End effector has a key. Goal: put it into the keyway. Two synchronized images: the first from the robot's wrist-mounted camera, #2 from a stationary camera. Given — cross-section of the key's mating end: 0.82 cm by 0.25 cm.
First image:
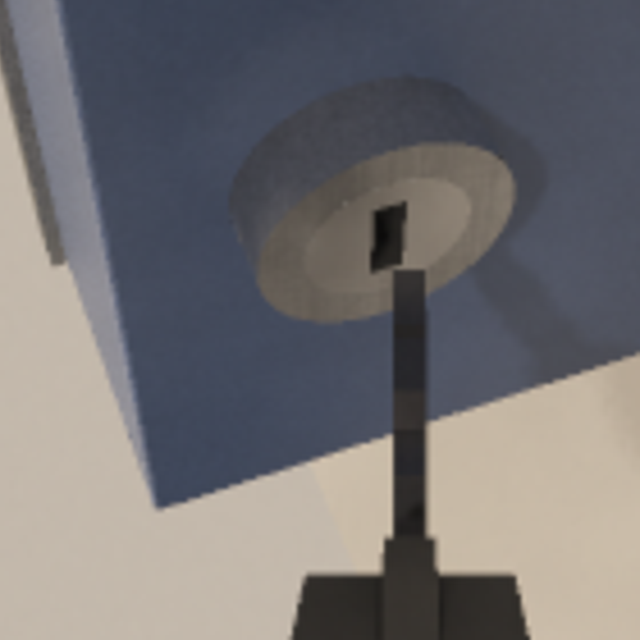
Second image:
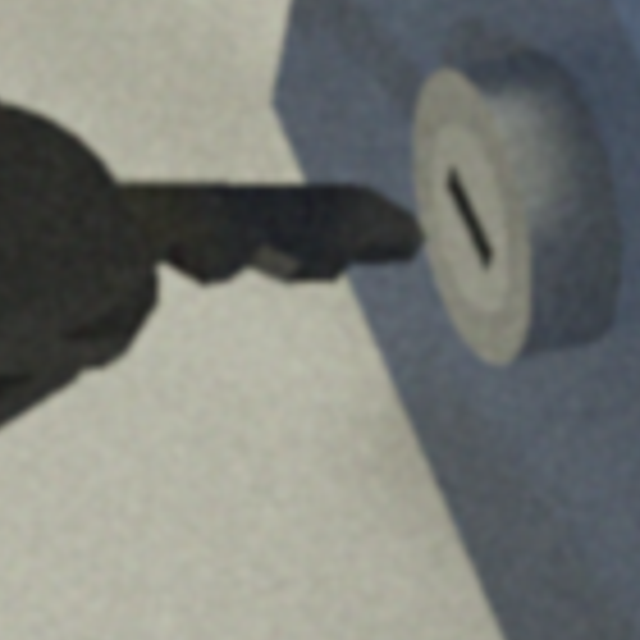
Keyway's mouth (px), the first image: (388, 237)
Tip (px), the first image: (410, 279)
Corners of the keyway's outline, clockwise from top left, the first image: (373, 210), (407, 200), (402, 263), (370, 273)
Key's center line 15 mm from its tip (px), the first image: (410, 445)
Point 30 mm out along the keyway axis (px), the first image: (540, 560)
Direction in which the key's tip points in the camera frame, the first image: [0.00, -0.84, 0.54]
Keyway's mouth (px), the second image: (470, 217)
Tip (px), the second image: (413, 237)
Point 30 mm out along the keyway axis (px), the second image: (81, 304)
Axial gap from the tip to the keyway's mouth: 4.7 mm
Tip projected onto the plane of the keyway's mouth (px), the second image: (473, 224)
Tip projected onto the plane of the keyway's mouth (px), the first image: (388, 233)
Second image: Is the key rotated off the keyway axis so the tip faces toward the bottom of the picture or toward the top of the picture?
Down
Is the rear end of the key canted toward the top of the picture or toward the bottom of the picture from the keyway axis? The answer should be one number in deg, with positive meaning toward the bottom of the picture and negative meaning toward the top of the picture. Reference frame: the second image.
-10
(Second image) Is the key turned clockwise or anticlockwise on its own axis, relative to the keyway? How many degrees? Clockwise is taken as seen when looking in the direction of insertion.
2° anticlockwise
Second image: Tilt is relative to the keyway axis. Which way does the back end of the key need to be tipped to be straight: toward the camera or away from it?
The back end needs to be tipped away from the camera.
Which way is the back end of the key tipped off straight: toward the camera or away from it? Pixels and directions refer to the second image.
The back end is tipped toward the camera.
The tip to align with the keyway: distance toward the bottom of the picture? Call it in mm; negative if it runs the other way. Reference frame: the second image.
-0.5
